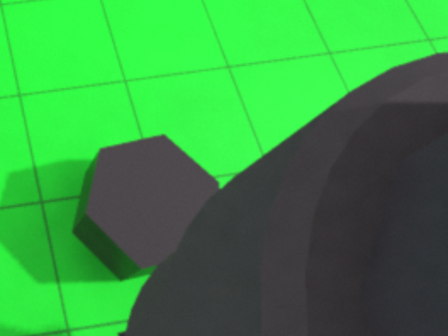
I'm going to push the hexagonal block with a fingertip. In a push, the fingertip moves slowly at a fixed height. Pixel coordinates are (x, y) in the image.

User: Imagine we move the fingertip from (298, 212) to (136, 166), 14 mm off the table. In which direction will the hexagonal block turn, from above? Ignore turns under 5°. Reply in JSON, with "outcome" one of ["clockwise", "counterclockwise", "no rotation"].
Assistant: {"outcome": "counterclockwise"}
